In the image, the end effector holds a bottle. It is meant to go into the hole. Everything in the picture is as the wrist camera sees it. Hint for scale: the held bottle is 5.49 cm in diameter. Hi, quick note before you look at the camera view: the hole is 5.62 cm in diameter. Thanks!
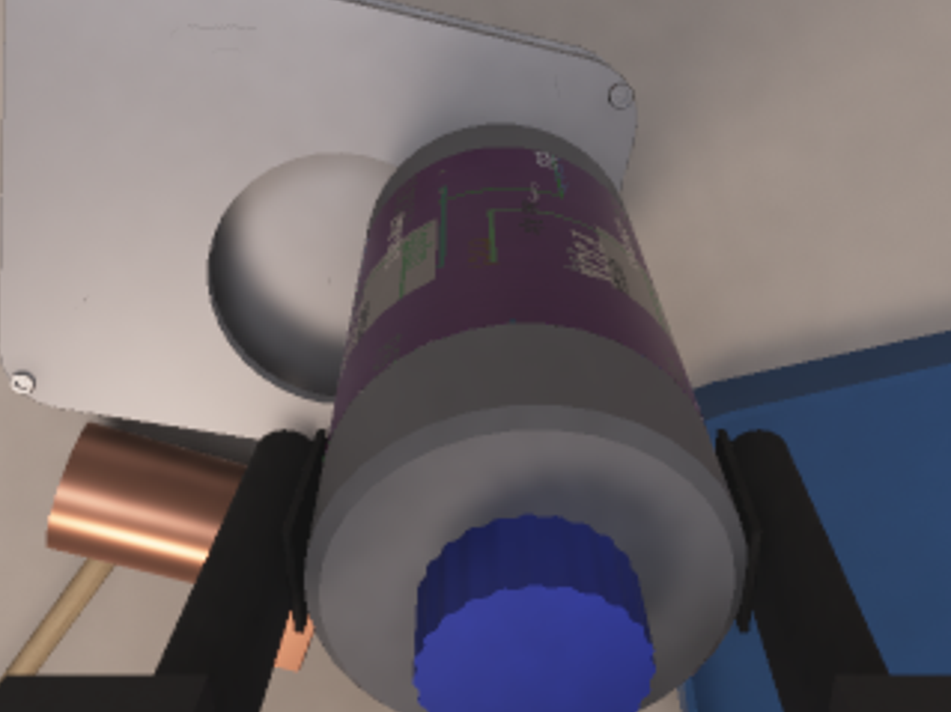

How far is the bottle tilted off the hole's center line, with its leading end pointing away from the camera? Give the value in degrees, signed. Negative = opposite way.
-6
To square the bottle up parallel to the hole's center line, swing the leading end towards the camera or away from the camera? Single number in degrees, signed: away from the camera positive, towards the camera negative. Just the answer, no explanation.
+6
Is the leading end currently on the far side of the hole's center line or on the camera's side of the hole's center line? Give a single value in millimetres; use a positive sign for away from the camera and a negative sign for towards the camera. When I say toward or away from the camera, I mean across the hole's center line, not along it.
-8.3
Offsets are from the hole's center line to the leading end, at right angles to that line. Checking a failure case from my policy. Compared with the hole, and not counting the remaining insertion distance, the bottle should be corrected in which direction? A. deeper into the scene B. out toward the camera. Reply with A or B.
A
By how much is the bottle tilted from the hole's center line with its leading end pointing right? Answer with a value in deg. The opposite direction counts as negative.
+2
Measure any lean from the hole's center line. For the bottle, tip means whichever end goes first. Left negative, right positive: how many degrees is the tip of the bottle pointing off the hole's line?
2°
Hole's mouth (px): (343, 286)
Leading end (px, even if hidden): (499, 251)
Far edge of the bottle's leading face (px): (497, 356)
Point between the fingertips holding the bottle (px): (521, 474)
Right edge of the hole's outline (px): (475, 284)
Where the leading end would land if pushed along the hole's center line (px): (498, 246)
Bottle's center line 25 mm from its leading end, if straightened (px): (509, 291)
